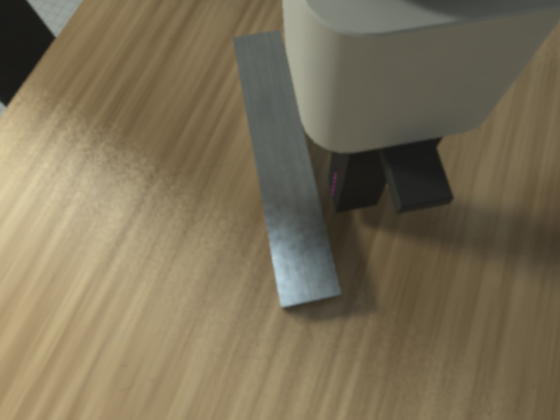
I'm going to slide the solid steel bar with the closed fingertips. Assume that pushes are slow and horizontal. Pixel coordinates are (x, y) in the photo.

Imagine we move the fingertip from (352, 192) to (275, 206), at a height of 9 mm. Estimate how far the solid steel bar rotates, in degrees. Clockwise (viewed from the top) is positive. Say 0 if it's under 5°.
23
